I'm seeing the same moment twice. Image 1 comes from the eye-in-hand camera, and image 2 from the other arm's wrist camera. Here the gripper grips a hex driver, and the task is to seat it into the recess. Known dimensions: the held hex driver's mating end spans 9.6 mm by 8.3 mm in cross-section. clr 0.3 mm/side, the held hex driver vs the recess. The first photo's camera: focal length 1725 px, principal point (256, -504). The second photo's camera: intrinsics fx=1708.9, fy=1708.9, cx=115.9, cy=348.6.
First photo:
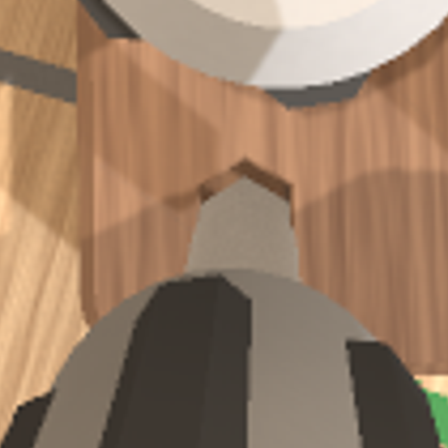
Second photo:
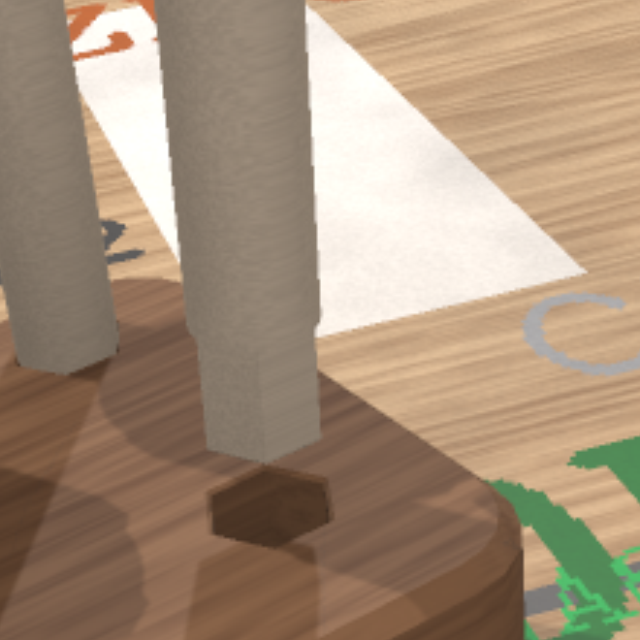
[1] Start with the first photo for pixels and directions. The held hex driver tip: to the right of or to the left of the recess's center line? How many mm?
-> 0.2 mm left

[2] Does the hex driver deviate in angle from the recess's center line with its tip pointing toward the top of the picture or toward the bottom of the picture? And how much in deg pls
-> 0.9° up

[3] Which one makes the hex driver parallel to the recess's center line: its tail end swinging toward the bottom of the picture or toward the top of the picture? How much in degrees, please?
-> 0.9° up

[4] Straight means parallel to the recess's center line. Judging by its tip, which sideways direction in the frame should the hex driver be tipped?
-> Left

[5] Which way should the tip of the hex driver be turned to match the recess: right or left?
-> Left
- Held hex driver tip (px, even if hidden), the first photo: (245, 229)
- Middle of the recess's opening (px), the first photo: (245, 214)
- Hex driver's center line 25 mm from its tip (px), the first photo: (241, 296)
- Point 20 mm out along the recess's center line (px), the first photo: (252, 258)
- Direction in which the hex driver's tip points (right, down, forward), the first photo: [0.01, 0.20, 0.98]
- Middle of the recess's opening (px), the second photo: (268, 505)
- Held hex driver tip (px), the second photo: (262, 431)
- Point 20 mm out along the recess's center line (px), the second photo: (241, 275)
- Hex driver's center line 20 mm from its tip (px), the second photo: (243, 191)
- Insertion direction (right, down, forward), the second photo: [0.14, 0.85, 0.50]
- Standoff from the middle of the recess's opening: 6.9 mm
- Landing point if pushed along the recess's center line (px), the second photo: (271, 506)
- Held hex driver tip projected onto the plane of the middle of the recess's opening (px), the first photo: (243, 215)
